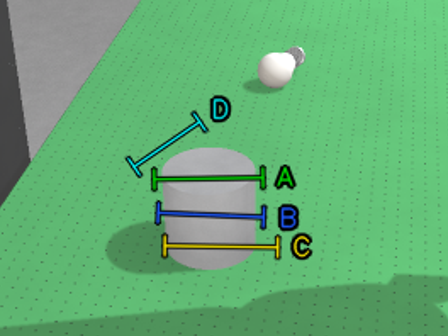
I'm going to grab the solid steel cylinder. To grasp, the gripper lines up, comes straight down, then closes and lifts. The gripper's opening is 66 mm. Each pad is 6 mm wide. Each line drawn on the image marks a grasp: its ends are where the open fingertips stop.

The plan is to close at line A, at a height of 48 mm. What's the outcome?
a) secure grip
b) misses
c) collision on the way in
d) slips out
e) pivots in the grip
a
